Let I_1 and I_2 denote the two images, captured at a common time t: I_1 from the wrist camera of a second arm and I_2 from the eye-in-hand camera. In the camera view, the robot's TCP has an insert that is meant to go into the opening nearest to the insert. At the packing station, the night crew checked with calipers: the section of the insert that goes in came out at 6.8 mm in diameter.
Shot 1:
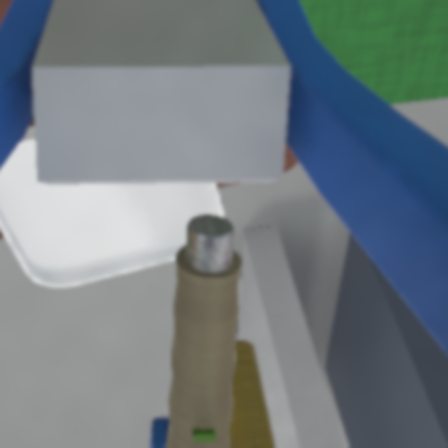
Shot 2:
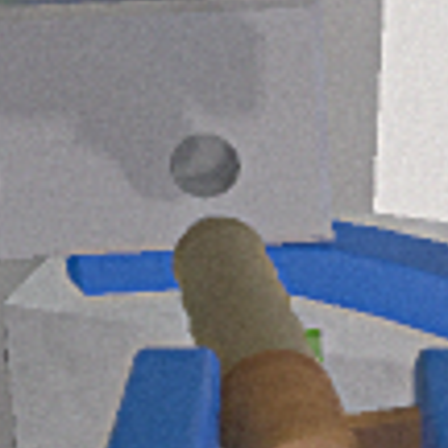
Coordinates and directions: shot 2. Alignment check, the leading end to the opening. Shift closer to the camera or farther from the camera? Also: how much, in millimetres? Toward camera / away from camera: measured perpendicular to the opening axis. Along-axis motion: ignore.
Closer, 3.6 mm

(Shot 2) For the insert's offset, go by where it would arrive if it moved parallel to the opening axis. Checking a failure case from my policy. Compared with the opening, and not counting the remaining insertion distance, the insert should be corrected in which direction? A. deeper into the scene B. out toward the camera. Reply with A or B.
B

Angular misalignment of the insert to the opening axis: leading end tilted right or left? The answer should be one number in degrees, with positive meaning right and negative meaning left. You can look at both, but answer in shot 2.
-8.0

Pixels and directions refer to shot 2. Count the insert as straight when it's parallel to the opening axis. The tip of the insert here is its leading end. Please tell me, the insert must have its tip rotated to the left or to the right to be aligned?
To the right.

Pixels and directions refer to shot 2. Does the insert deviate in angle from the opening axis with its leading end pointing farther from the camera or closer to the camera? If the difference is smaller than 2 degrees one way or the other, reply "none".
Farther
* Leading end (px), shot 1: (210, 225)
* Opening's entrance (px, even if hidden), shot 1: (186, 130)
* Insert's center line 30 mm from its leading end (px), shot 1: (199, 415)
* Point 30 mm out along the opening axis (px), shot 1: (181, 309)
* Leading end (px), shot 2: (213, 245)
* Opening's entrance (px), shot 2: (205, 166)
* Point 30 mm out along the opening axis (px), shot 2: (195, 269)
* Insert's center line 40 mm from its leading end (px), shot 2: (275, 410)
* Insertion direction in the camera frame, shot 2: [-0.07, -0.41, 0.91]
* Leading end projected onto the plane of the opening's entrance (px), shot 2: (216, 197)
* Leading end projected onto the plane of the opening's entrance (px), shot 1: (214, 133)

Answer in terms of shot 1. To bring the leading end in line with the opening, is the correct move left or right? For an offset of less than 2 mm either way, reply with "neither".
Left
